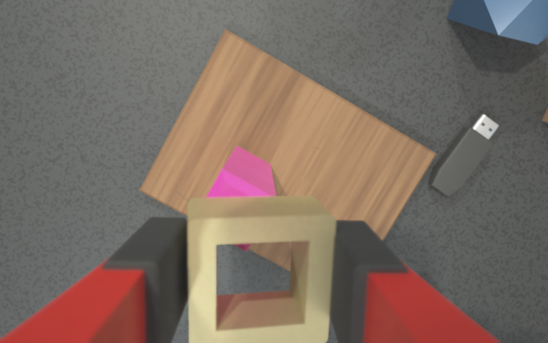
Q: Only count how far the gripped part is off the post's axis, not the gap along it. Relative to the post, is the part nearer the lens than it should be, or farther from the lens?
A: Farther
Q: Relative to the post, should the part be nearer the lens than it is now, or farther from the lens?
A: Nearer
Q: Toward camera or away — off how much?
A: 8.2 mm away from the camera.
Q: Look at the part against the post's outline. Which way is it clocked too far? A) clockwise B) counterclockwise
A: B
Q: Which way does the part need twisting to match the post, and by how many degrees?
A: Clockwise, 28.2°
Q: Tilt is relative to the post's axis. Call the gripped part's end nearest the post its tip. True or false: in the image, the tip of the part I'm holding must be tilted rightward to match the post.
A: True
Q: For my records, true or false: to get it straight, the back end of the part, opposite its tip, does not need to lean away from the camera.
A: True
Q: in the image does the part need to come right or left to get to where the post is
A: left
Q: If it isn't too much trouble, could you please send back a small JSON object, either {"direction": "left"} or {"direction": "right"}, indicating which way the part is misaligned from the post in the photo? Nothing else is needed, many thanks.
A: {"direction": "right"}
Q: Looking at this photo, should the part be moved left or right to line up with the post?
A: It should be moved left.
